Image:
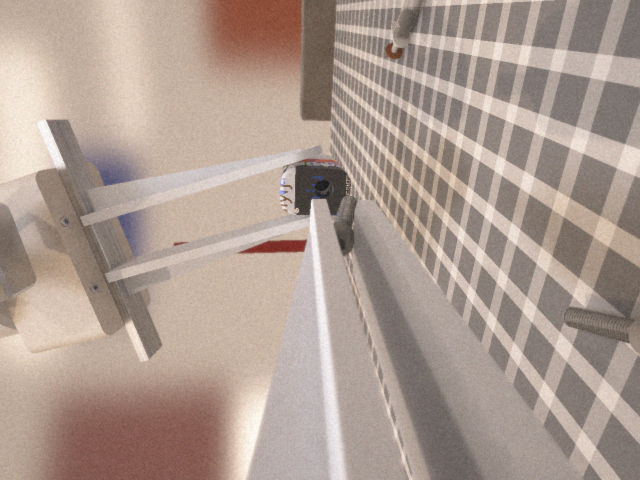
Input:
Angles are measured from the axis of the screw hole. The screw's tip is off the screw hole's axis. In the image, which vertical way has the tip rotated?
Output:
Up
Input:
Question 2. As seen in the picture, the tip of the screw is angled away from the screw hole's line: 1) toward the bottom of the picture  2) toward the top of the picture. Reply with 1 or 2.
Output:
2
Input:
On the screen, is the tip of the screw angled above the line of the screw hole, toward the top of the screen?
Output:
Yes
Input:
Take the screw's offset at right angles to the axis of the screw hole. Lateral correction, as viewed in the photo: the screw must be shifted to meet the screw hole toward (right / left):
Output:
Left
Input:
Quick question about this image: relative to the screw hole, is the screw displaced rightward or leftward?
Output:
It's displaced rightward.
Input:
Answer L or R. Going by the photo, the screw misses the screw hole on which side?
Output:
R
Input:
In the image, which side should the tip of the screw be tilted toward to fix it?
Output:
Left
